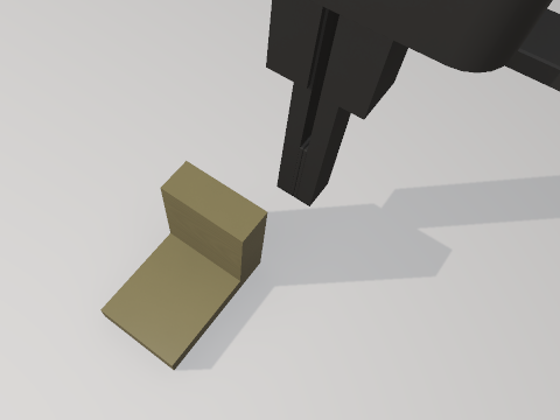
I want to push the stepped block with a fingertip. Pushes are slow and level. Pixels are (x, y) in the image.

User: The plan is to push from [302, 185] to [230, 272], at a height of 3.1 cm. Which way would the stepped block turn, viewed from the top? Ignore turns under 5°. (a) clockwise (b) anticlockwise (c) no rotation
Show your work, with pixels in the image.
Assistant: In the image, it goes mostly down.
The center of mass is at [199, 253]. Projected to the push's height, it's at [198, 242].
The push's line passes right of the center of mass.
Pushing down, right of the center of mass, turns it clockwise.
Answer: a
